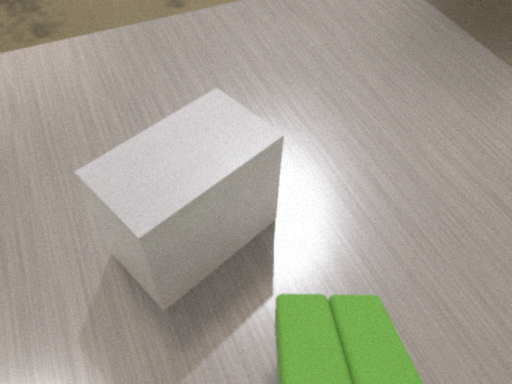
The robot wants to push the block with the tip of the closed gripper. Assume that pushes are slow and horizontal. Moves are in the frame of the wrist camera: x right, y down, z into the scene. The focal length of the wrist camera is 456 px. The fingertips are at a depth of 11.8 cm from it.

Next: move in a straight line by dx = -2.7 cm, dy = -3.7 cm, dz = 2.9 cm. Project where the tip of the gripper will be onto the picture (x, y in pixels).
[229, 173]

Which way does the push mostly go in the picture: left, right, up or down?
up

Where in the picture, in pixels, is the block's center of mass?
[190, 198]

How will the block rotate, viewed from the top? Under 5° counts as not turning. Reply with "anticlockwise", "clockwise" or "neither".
anticlockwise
